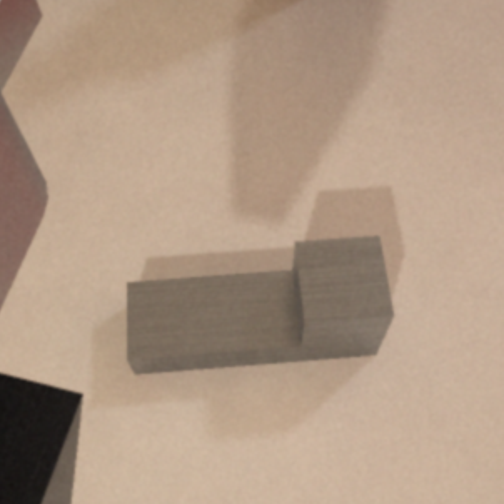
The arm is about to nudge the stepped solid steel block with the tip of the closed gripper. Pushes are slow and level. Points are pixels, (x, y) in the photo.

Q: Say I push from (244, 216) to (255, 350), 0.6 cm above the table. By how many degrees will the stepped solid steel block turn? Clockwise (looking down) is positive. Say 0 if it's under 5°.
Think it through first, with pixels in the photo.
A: In the photo, it goes mostly down.
The center of mass is at (277, 311). Projected to the push's height, it's at (276, 320).
The push's line passes left of the center of mass.
Pushing down, left of the center of mass, turns it counterclockwise.
Answer: -35
